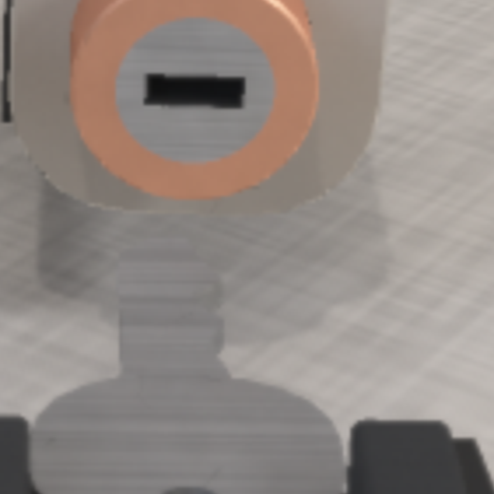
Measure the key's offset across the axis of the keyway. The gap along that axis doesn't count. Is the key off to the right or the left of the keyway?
It's off to the left.
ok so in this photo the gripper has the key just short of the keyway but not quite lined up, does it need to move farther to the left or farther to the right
farther to the right
